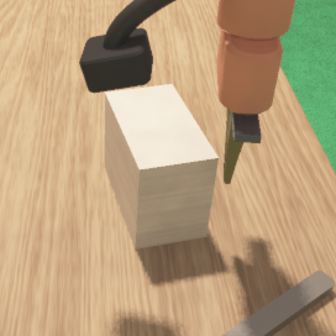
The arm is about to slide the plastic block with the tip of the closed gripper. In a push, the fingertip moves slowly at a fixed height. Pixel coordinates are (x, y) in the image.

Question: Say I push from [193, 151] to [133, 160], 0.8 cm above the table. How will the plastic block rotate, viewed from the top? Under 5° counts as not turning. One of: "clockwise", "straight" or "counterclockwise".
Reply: counterclockwise
